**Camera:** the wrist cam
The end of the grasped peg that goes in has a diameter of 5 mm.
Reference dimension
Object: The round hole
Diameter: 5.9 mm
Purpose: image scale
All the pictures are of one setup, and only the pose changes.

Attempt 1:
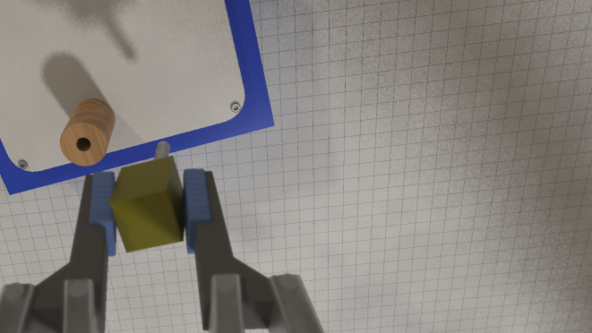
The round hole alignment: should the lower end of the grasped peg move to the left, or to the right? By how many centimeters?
left, 3.02 cm
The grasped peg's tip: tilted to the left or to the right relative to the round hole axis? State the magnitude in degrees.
right, 4 deg
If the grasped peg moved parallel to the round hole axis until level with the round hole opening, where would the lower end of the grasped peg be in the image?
(163, 138)
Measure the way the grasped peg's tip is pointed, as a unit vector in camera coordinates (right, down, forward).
[0.09, -0.43, 0.90]
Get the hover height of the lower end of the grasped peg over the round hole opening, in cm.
0.89 cm

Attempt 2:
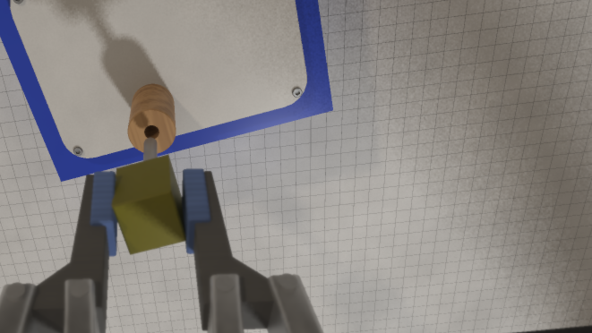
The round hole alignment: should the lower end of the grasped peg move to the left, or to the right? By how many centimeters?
right, 0.03 cm
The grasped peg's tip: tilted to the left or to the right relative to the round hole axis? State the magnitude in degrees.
left, 1 deg
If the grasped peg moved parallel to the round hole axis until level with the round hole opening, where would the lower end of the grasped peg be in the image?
(150, 135)
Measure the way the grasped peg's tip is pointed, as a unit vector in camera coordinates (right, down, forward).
[-0.01, -0.46, 0.89]
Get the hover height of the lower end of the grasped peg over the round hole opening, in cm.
0.84 cm

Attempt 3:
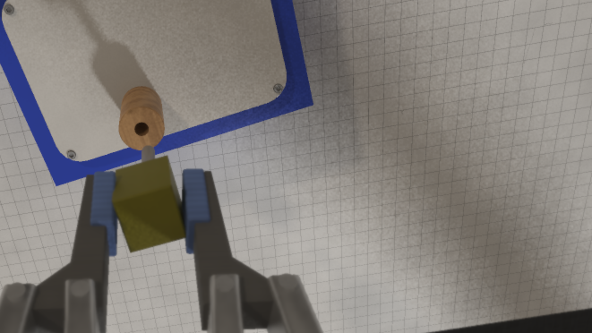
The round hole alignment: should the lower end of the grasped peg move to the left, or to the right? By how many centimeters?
left, 0.25 cm
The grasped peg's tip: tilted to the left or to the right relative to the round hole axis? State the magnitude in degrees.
0 deg
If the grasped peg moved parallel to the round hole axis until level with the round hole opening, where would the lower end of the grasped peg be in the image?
(147, 134)
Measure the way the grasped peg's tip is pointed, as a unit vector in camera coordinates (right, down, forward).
[-0.03, -0.40, 0.92]
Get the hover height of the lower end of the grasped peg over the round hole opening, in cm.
1.89 cm

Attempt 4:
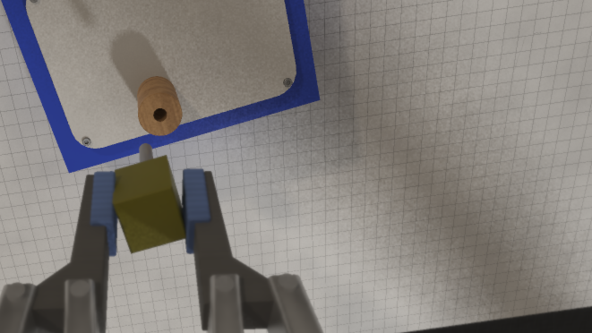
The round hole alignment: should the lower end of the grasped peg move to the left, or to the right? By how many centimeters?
right, 0.76 cm
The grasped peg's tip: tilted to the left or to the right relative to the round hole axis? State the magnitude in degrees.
0 deg
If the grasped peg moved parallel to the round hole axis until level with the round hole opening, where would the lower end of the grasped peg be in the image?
(143, 126)
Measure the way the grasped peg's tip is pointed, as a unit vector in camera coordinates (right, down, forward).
[-0.05, -0.41, 0.91]
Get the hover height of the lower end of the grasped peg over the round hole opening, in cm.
2.93 cm

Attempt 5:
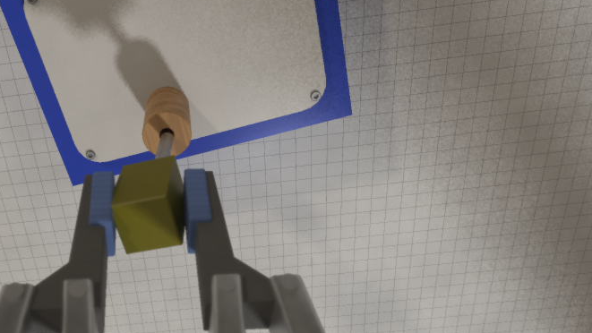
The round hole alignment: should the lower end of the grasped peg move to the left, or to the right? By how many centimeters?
left, 0.02 cm
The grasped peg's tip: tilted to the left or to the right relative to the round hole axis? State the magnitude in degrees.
right, 5 deg
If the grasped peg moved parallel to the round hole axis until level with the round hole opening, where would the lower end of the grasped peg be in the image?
(167, 135)
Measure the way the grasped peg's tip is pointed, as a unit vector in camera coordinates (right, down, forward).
[0.11, -0.51, 0.86]
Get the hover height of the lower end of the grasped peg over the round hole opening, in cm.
0.32 cm

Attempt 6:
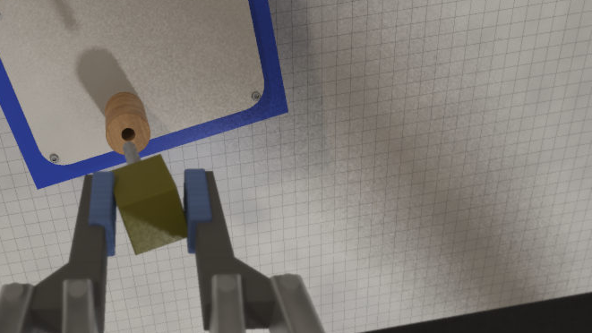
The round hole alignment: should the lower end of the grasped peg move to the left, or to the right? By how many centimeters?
right, 0.04 cm
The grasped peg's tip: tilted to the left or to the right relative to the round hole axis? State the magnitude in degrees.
left, 4 deg
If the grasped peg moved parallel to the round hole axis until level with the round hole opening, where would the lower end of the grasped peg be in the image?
(126, 127)
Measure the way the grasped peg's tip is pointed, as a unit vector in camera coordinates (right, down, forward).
[-0.18, -0.43, 0.89]
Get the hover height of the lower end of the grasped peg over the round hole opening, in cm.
2.38 cm

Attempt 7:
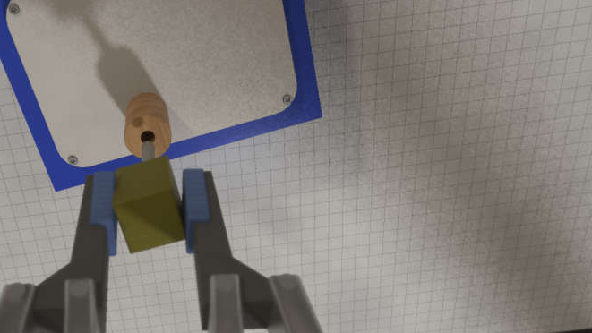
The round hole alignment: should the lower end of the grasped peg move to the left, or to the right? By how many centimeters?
0.00 cm
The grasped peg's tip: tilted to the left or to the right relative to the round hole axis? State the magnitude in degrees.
0 deg
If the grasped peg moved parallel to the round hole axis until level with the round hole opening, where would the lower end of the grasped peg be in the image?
(147, 137)
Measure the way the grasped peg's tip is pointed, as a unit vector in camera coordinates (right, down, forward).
[-0.03, -0.43, 0.90]
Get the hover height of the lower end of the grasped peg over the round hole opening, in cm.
1.06 cm

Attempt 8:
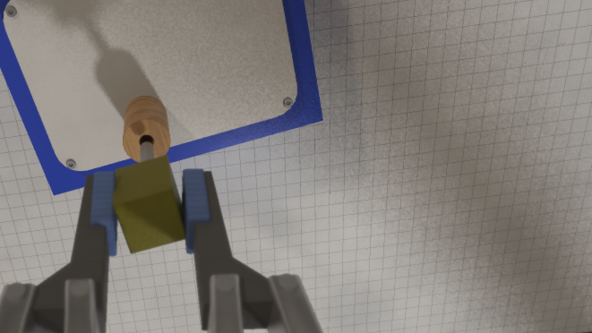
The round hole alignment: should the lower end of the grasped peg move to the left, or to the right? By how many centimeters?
0.00 cm
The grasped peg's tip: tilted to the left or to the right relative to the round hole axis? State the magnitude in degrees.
left, 1 deg
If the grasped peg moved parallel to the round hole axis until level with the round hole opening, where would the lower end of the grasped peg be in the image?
(146, 140)
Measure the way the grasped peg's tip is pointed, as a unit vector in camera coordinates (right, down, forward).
[-0.04, -0.43, 0.90]
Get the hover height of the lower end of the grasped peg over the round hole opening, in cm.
0.75 cm
